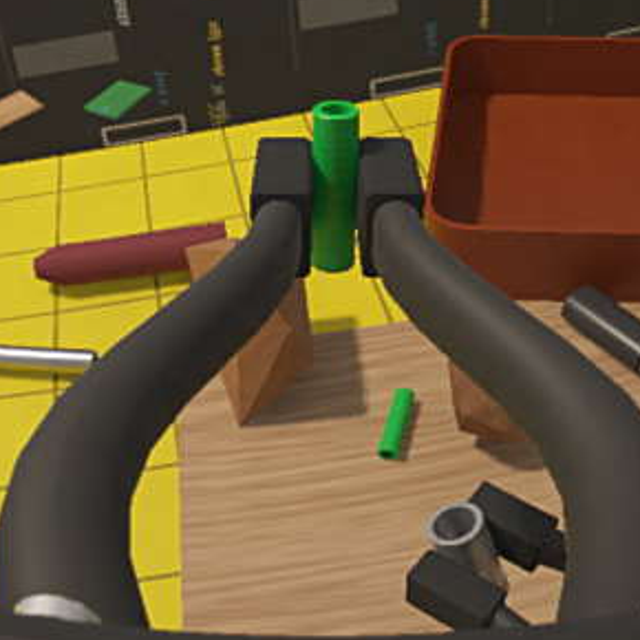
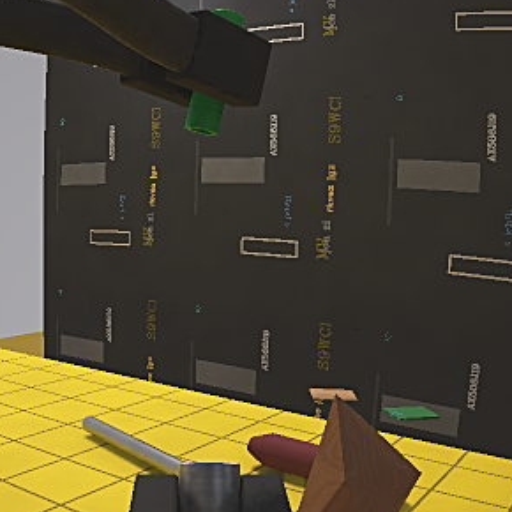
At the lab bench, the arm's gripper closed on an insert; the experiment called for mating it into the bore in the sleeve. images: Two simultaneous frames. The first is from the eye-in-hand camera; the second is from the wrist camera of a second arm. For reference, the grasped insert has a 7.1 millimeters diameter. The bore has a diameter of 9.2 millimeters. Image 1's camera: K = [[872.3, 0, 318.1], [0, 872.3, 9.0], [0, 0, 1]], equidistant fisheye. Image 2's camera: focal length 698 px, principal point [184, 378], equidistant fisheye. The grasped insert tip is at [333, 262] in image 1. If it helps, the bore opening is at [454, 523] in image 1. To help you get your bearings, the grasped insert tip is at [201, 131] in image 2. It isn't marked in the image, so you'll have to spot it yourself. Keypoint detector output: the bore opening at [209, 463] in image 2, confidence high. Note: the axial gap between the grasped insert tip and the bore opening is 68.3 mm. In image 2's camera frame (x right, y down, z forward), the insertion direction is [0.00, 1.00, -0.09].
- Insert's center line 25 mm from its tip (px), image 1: [336, 120]
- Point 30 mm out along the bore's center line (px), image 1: [412, 424]
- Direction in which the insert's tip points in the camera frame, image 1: [-0.01, 0.96, 0.26]
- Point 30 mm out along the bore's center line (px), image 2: [209, 308]
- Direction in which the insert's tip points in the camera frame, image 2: [-0.21, 0.96, 0.19]
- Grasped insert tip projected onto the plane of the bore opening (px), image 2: [201, 463]
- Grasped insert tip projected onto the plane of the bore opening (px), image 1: [445, 527]

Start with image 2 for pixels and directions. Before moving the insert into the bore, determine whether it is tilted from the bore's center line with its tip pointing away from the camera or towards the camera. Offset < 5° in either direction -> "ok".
Away

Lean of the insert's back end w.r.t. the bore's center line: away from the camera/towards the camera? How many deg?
Towards, 16°

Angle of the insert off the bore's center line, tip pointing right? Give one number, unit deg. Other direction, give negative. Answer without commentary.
-13

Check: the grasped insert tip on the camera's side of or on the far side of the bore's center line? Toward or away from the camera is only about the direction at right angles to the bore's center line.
Far side

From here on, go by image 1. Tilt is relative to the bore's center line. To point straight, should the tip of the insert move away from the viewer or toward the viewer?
toward

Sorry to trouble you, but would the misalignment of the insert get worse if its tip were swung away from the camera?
Yes
